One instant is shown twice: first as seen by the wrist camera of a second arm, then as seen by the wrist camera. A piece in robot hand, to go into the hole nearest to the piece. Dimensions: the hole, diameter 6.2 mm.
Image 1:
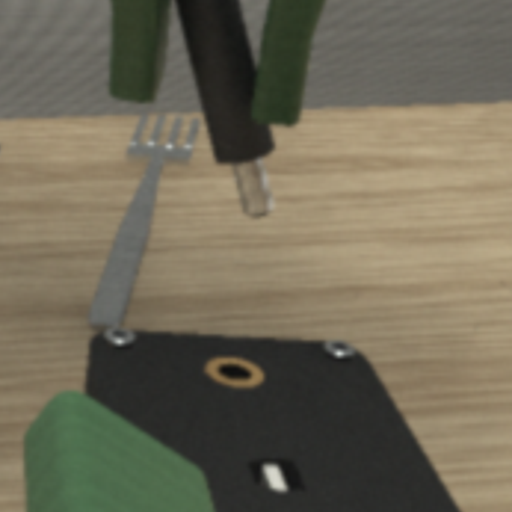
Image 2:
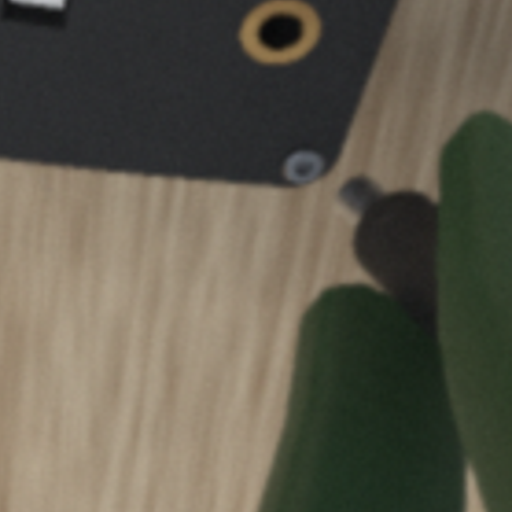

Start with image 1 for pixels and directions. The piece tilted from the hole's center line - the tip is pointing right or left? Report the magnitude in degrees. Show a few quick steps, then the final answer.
Tip at (259,213)
30 mm back along its center line: (218,48)
If it were straight, that would be at (283,45)
The difference has a component of 64.3 px left
At about 6.07 px/mm, that's 64.3 / 6.07 = 10.6 mm
Its back end leans asin(10.6 / 30) = 21° that way, so its tip points right
=> right, 21 degrees
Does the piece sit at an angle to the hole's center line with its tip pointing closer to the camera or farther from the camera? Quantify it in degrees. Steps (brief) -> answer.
If it were straight, the piece would be seen about 69° from end-on
It's seen about 70° from end-on
Its back end leans 70 - 69 = 1° farther from the camera, so its tip points closer to the camera
=> closer, 1 degree
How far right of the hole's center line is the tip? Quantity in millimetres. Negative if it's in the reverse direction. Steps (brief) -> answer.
Tip at (259,213), hole at (234,372)
Gap along the axis ≈ 29.0 mm
Pushed straight in, it lands at (238,363)
Its miss has a component of 2.2 px right
Scale that way ≈ 5.77 px/mm
Offset = 2.2 / 5.77 = 0.4 mm
=> 0.4
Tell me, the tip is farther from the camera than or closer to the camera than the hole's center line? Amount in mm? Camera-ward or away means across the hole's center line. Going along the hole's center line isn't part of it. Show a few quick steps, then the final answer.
Image 1: tip at (259,213), hole at (234,372)
Image 2: tip at (355,195), hole at (280,31)
Let g be the gap along the axis, d the offset away from image 1's camera, and s the offset to the right in image 1
s ≈ 0.4 mm
In image 1 it looks 27.3 mm out along the axis: 0.89 g + 0.46 d = 27.3
In image 2 it looks 2.1 mm across the axis (right is positive): 0.71 d - 0.71 s = 2.1
Solving: g = 28.9 mm, d = 3.4 mm
=> farther, 3.4 mm
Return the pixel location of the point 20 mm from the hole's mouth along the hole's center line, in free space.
(249,268)
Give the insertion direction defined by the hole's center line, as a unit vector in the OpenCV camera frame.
[-0.08, 0.96, 0.27]
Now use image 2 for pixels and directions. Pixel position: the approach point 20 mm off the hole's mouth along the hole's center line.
(314,132)
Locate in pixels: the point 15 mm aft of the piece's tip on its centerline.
(415,250)
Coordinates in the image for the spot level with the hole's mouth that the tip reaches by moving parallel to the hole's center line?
(301,42)
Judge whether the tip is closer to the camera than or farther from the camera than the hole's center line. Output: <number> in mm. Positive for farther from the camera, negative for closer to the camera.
2.7
